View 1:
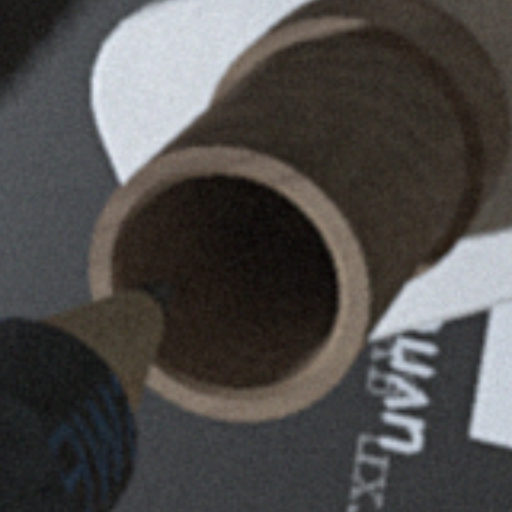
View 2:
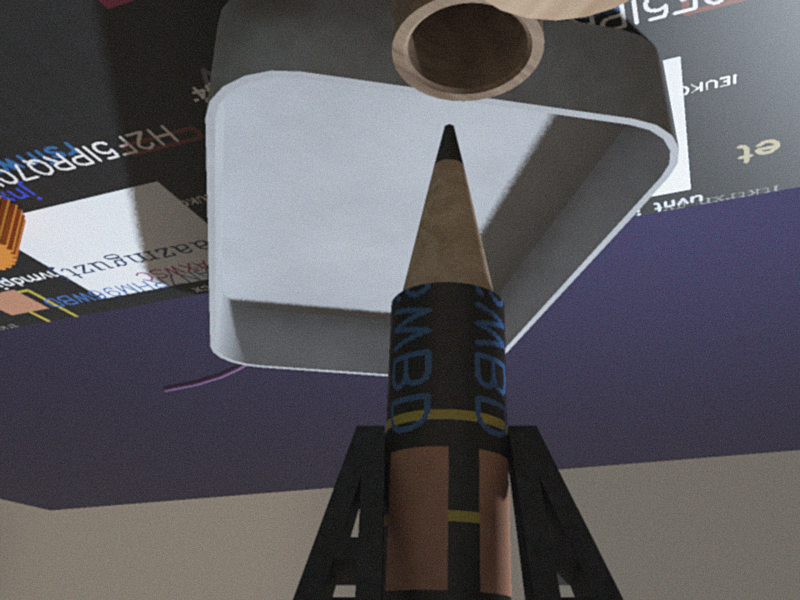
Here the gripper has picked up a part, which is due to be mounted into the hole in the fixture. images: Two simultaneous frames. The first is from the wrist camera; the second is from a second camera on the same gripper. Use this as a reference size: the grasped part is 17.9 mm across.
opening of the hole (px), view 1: [226, 285]
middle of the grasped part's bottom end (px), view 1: [164, 288]
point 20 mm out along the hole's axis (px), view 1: [158, 361]
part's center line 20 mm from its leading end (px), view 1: [91, 362]
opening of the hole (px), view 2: [467, 51]
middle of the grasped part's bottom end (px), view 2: [449, 127]
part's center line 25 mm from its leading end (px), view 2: [448, 250]
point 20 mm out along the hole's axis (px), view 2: [471, 142]
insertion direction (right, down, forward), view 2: [0.00, -0.91, 0.42]
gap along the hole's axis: 14 mm
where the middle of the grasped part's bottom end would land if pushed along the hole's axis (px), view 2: [447, 64]
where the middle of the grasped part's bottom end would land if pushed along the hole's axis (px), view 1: [213, 237]

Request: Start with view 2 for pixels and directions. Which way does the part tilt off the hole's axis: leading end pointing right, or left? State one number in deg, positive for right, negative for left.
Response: 2

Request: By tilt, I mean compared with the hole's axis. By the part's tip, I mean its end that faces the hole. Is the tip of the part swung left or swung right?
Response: It's swung right.

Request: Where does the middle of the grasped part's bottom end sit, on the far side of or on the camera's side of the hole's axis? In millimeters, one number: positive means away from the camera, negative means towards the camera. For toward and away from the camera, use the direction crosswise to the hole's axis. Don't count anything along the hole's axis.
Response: 3

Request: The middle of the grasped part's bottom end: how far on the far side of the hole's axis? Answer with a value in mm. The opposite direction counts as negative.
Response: 3

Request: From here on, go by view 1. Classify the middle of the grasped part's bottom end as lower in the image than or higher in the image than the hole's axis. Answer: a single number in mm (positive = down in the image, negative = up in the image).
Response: -5

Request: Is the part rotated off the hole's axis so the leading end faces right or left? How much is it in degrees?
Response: 1 deg left
